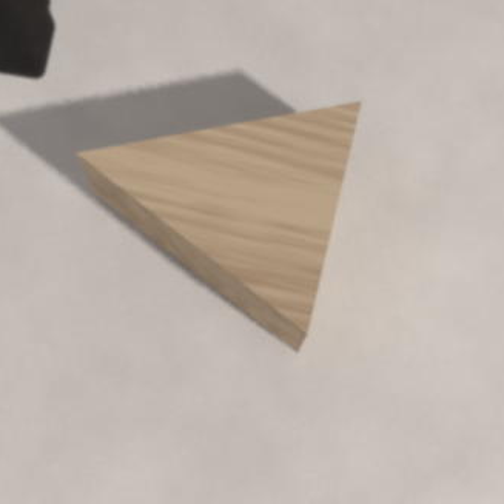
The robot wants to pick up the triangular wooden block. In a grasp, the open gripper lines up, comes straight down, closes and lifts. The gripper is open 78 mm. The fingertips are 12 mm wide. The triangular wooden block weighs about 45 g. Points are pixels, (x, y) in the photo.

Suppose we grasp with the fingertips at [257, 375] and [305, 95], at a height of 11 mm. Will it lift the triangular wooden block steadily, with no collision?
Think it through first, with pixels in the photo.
Way in: clear.
The fingers overlap it by 28 mm from their tips.
Width at the pads: 54 mm
Once gripped, the pads press on it about 25° from head-on.
Weight: about 45 g
Center of mass: [247, 212], 10 mm horizontally from the middle of where it's gripped
The pads can hold that.
Answer: Yes
